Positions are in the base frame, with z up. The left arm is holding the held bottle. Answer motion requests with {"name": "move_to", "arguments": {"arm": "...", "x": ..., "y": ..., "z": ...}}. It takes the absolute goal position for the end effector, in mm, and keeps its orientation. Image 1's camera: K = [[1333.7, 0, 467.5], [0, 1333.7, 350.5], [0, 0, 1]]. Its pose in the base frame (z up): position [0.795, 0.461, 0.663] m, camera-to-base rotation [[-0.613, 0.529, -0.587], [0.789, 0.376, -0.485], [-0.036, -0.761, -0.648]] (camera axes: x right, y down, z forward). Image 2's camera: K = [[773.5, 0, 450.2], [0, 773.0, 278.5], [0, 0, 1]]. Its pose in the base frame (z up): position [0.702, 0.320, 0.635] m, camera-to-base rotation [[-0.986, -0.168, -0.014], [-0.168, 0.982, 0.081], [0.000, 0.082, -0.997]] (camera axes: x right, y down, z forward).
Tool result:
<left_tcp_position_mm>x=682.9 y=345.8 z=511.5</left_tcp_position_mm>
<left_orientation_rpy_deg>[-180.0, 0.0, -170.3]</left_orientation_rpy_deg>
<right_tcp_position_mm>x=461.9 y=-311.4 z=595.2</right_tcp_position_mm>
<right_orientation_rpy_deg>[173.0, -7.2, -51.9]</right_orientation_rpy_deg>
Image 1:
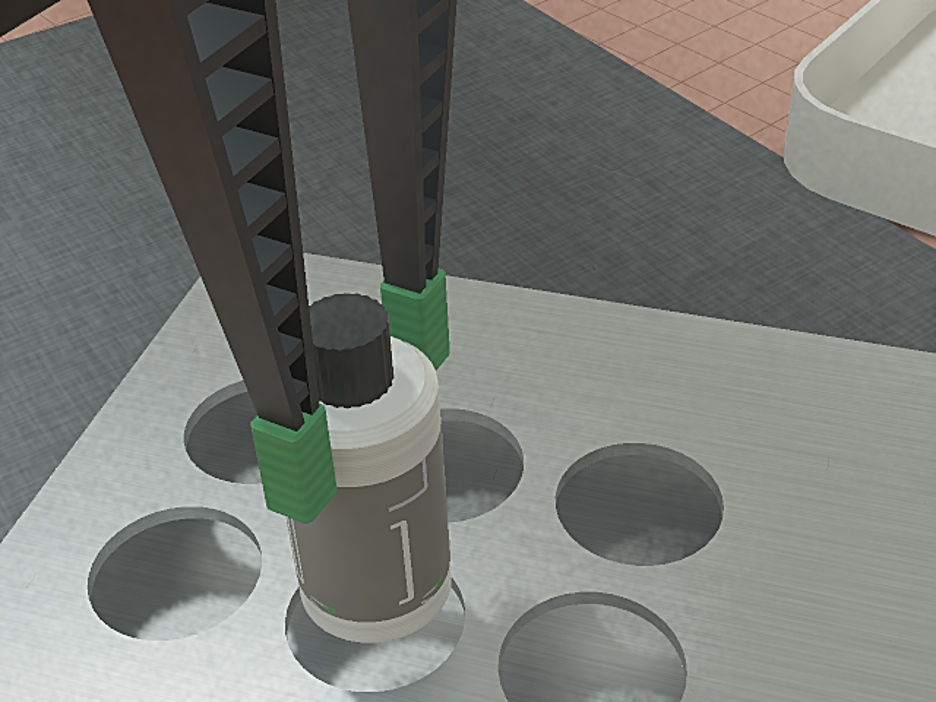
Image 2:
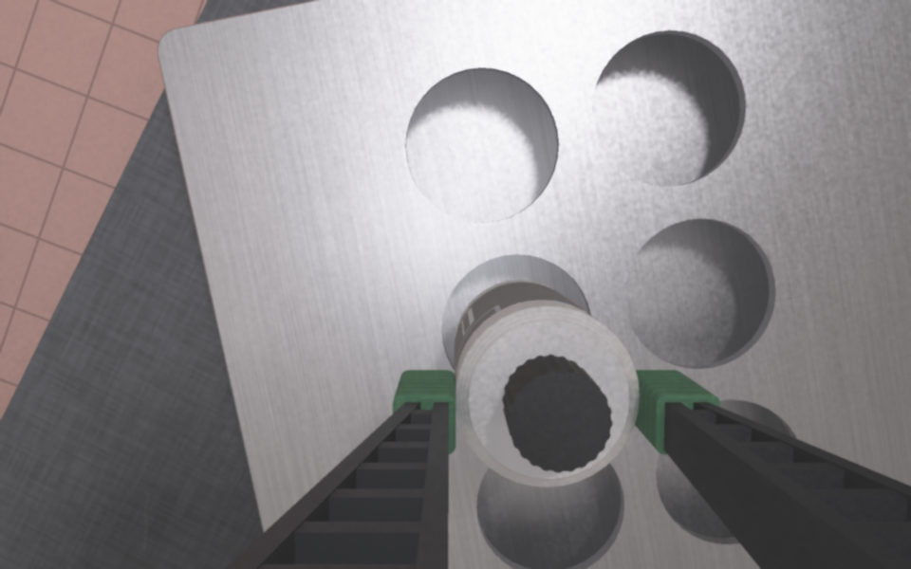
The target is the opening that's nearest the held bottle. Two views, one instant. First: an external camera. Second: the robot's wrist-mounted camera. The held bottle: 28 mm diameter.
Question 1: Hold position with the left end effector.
{"name": "move_to", "arguments": {"arm": "left", "x": 682.9, "y": 345.8, "z": 511.5}}
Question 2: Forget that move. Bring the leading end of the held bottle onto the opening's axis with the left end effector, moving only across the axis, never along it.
{"name": "move_to", "arguments": {"arm": "left", "x": 682.7, "y": 344.2, "z": 511.5}}
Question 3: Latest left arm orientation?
[-180.0, 0.0, -170.3]
